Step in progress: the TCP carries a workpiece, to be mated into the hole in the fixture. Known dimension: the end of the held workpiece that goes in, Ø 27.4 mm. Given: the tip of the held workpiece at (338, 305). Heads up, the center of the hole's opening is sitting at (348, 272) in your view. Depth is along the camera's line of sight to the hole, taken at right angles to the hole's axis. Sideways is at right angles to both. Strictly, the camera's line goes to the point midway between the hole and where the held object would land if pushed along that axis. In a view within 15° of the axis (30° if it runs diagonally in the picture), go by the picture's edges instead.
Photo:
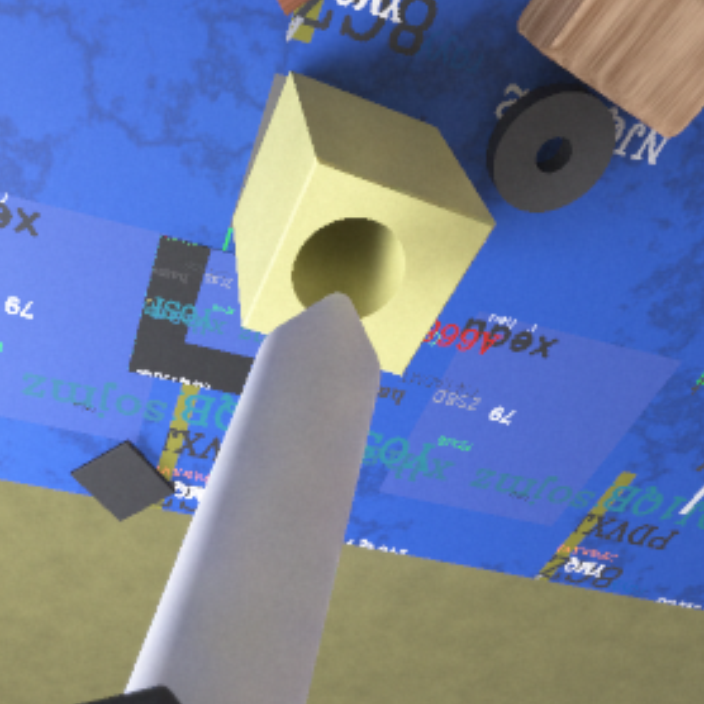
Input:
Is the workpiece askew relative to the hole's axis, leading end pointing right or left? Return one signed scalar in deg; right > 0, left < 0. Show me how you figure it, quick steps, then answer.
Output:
Leading end at (338, 305)
50 mm back along its center line: (293, 448)
If it were straight, that would be at (371, 435)
The difference has a component of 78.9 px left
At about 5.14 px/mm, that's 78.9 / 5.14 = 15.4 mm
Its tail end leans asin(15.4 / 50) = 18° that way, so its leading end points right
Answer: 18

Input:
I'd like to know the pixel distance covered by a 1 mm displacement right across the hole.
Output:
4.2

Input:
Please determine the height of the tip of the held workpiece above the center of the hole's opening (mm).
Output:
13.3

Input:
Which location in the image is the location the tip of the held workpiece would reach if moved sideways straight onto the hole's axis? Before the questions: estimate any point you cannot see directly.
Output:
(355, 298)

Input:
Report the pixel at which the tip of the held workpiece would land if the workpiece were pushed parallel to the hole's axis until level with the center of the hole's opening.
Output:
(331, 278)
